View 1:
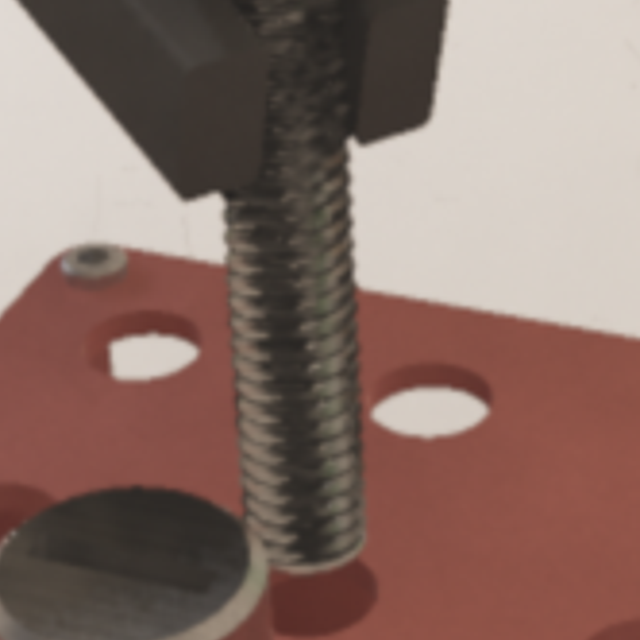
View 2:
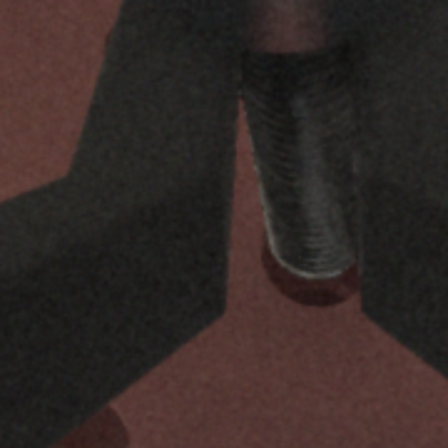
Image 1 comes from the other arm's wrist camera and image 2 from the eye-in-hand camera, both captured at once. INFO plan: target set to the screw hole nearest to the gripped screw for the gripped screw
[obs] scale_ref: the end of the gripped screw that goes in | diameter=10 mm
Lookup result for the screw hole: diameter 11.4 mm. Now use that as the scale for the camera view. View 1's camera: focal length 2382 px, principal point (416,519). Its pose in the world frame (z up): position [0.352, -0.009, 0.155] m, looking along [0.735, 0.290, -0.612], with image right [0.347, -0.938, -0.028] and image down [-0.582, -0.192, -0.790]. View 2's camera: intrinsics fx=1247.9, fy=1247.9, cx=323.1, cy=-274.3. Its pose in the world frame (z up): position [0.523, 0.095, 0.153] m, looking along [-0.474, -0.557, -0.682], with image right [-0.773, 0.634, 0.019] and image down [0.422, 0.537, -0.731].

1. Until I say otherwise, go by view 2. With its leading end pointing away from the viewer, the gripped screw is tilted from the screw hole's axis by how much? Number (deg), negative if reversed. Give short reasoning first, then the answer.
If it were straight, the gripped screw would be seen about 25° from end-on
It's seen about 21° from end-on
Its rear end leans 25 - 21 = 4° toward the viewer, so its leading end points away from the viewer
Answer: 4
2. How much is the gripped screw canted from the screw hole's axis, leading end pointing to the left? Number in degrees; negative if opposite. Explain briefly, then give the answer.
Leading end at (317,227)
30 mm back along its center line: (303,80)
If it were straight, that would be at (324,53)
The difference has a component of 19.5 px to the left
At about 12.87 px/mm, that's 19.5 / 12.87 = 1.5 mm
Its rear end leans asin(1.5 / 30) = 3° that way, so its leading end points to the right
Answer: -3
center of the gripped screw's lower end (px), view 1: (306,544)
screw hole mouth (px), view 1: (308,592)
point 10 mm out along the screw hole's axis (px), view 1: (301,493)
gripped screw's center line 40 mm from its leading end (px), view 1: (279,68)
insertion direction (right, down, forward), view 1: [0.03, 0.79, 0.61]
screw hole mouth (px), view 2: (319,247)
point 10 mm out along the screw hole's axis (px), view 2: (320,198)
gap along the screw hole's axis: 4.6 mm
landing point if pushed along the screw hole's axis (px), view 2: (317,249)
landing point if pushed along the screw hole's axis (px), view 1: (309,589)
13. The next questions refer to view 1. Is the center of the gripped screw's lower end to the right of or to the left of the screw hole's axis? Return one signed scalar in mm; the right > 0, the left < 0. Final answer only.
0.1
